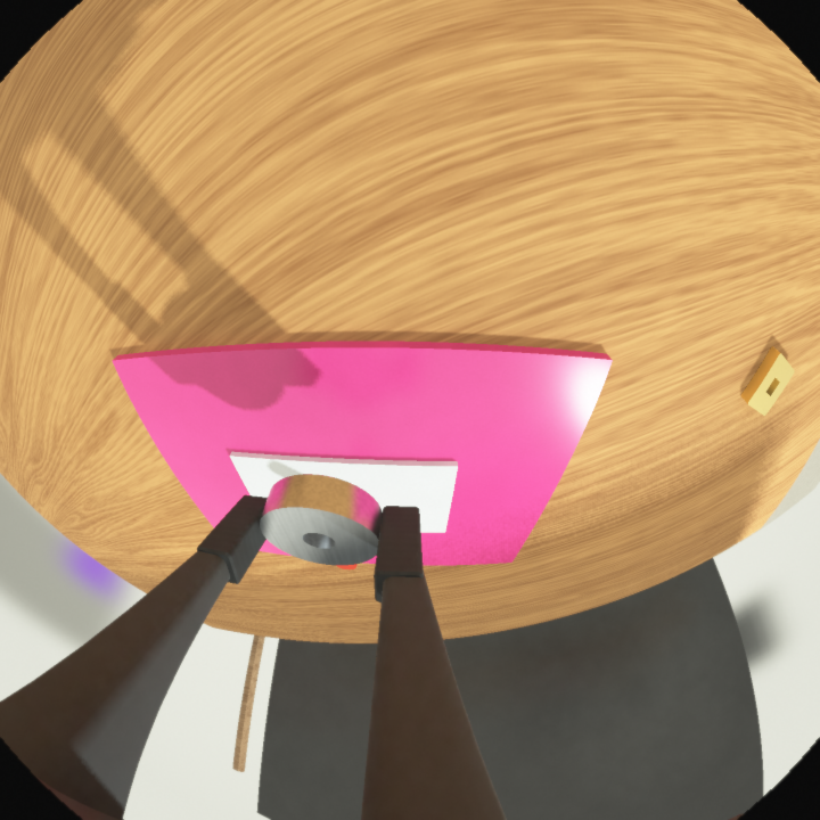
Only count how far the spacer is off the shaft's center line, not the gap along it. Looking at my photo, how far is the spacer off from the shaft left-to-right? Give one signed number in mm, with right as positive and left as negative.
-9 mm
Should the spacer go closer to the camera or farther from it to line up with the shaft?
Farther
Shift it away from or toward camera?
Away
